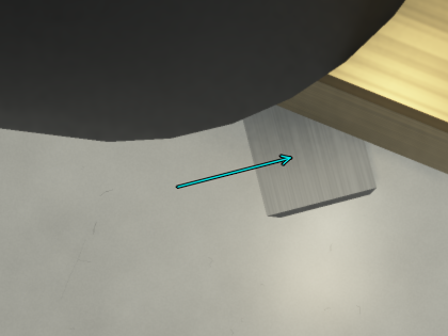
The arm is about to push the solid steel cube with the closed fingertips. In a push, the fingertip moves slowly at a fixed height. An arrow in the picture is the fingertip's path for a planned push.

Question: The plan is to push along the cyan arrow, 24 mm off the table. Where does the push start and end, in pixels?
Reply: From [177, 186] to [290, 157]

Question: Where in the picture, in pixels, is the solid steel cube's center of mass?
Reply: [311, 155]

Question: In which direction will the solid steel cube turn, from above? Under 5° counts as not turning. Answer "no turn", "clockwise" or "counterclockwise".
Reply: no turn
